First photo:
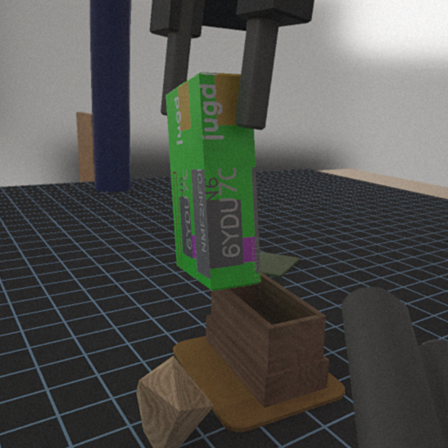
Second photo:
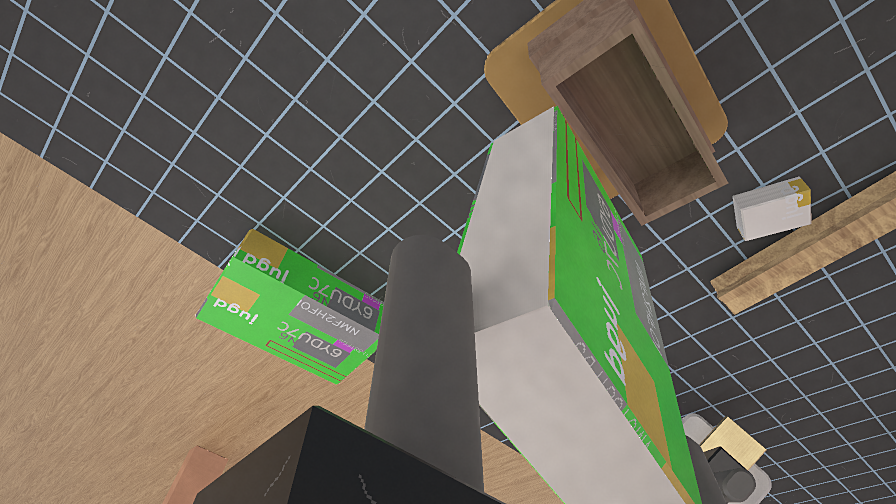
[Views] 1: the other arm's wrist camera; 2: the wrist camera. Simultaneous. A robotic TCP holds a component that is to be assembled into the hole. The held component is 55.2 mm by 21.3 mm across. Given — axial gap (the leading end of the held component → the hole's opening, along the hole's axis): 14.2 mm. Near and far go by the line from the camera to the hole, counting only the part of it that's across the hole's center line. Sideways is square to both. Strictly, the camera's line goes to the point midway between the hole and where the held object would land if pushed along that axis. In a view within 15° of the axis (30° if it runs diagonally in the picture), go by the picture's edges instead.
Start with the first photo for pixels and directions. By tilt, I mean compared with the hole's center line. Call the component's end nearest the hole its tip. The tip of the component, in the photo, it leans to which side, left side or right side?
right
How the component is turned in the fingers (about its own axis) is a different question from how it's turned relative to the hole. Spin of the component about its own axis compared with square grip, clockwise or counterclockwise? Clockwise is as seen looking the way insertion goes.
clockwise
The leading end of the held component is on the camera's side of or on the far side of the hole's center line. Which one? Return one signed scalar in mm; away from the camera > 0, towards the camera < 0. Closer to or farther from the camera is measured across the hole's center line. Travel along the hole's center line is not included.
-10
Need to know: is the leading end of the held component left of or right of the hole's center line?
left
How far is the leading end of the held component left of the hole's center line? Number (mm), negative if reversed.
+23
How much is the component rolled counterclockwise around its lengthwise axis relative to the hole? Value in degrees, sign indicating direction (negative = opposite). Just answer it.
-4
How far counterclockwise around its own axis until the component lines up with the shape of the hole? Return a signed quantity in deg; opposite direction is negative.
+4
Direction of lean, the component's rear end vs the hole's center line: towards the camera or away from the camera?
away
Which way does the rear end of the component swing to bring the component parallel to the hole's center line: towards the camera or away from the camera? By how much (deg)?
towards, 8°
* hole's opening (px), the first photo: [264, 296]
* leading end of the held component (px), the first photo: [215, 274]
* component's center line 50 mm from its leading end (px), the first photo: [209, 164]
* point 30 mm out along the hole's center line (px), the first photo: [266, 236]
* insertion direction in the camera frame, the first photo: [-0.05, 0.97, 0.24]
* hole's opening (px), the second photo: [639, 136]
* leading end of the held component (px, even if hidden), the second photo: [568, 200]
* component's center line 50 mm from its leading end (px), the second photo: [572, 306]
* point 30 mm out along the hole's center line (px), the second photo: [664, 191]
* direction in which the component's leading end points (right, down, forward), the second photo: [0.19, -0.55, 0.81]
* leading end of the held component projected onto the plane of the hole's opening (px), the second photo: [564, 175]
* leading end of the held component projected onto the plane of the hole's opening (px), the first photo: [214, 303]
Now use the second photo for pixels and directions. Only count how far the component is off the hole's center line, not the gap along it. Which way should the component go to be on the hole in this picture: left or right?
right
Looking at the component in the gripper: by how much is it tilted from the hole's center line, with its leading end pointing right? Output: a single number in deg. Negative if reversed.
+3
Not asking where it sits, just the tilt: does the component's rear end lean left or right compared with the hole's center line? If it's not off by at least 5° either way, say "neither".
neither
